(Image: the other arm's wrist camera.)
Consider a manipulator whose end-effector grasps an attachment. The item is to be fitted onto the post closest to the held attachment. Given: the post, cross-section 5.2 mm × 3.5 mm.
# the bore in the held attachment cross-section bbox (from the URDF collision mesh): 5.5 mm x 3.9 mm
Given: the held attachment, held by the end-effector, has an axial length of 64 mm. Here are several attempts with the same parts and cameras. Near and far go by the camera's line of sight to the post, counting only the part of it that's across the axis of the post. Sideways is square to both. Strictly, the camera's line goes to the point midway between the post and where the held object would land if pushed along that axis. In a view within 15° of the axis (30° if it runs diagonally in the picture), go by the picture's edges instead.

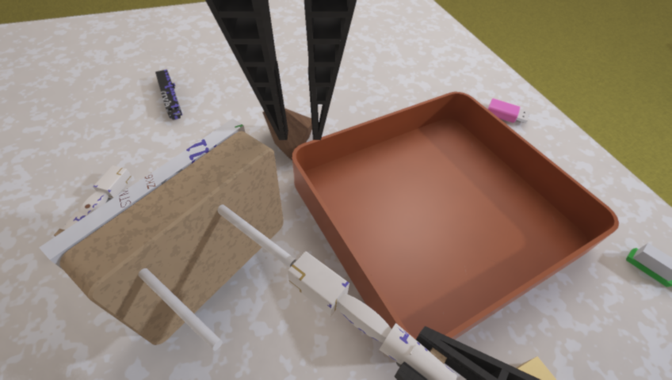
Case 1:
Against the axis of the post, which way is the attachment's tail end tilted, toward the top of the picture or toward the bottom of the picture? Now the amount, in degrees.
0 degrees

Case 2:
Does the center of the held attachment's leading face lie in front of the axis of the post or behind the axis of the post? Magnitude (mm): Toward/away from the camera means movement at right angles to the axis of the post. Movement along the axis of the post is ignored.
0.0 mm

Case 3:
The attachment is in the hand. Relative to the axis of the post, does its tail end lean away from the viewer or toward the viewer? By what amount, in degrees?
0 degrees

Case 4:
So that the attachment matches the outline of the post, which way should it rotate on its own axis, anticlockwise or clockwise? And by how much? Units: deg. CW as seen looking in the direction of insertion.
0 degrees

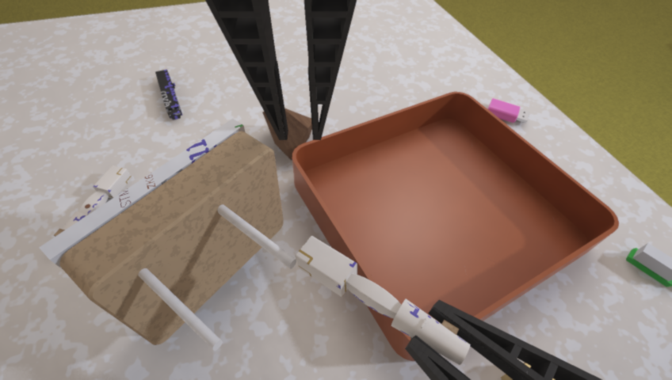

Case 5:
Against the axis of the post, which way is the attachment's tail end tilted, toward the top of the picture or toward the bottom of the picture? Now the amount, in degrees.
Up, 3 degrees

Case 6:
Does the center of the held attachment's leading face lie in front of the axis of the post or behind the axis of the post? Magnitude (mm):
Behind, 0.2 mm

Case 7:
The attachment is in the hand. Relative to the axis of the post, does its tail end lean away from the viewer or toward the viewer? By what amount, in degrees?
Toward, 2 degrees

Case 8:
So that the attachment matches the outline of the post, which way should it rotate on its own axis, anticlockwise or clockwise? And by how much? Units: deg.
Clockwise, 5 degrees

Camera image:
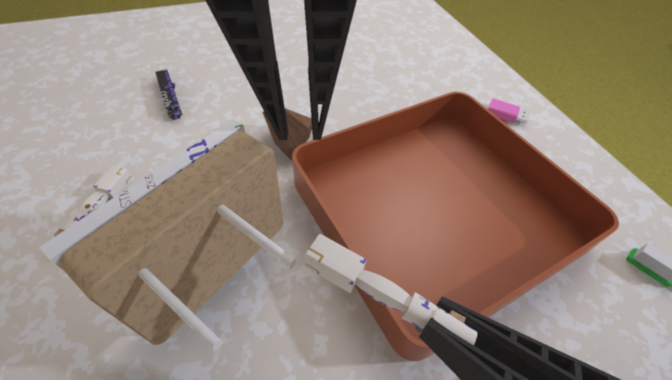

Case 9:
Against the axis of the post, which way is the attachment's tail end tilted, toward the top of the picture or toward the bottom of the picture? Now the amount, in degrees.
Up, 6 degrees

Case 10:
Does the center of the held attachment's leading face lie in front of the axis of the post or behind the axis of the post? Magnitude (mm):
Behind, 0.7 mm

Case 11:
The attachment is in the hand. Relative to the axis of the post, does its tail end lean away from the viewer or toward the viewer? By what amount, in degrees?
Away, 5 degrees

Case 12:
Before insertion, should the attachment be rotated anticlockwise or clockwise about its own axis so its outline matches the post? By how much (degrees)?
Clockwise, 1 degree

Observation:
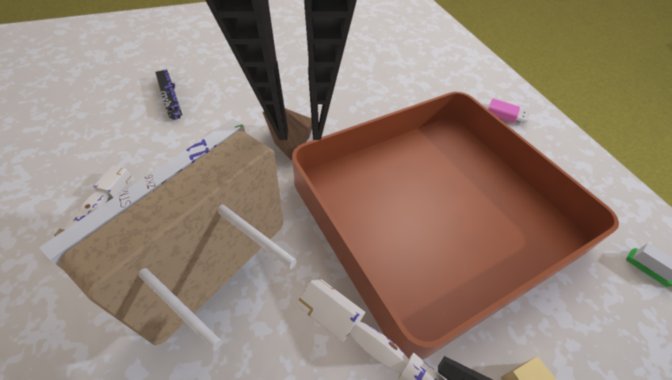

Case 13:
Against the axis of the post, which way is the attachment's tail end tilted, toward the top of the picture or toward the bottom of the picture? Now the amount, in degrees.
0 degrees

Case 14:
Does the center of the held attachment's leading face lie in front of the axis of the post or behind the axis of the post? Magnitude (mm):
In front, 0.6 mm

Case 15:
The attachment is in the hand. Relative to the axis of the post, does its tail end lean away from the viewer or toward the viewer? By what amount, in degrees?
Toward, 1 degree

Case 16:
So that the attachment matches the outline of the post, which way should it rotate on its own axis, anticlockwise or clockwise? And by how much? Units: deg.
Clockwise, 32 degrees
